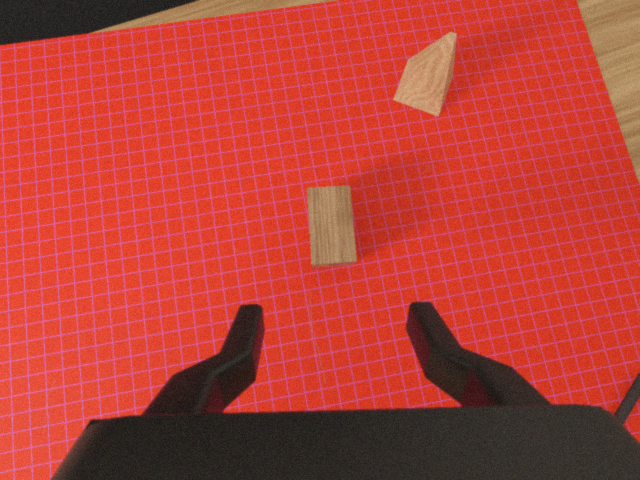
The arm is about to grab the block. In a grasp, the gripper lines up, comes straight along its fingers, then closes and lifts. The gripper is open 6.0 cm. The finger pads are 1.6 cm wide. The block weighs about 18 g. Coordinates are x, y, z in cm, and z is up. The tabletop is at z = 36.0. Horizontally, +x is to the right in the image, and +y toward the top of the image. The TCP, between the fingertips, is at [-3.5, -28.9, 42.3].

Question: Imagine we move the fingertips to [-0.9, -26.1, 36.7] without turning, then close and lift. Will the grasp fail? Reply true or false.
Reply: true
